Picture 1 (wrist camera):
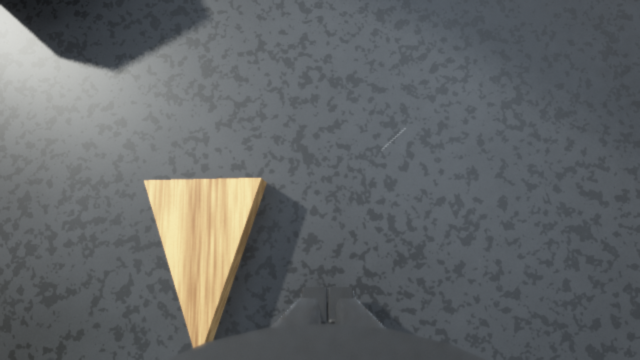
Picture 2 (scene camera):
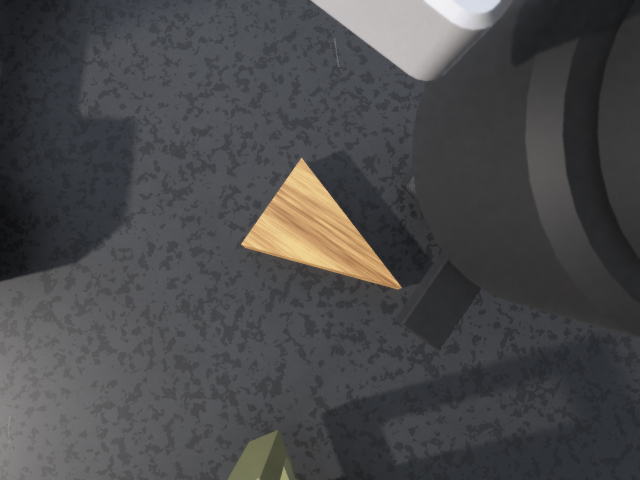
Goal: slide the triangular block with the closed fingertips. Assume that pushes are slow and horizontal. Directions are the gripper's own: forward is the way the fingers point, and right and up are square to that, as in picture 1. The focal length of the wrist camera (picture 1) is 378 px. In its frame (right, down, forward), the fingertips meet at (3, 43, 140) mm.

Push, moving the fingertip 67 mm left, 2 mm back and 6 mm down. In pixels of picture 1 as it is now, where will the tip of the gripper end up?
(148, 313)

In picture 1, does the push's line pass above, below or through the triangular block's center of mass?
Below it

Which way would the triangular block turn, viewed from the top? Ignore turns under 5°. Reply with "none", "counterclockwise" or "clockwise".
clockwise

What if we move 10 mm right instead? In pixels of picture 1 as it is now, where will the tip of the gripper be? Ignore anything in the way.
(354, 296)

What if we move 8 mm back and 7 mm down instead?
(327, 325)
